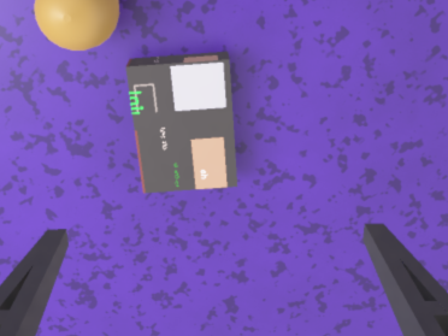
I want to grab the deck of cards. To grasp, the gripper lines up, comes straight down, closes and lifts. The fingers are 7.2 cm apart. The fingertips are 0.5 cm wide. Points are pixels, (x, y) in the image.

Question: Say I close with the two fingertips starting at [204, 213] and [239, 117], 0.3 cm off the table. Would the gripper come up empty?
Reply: Yes
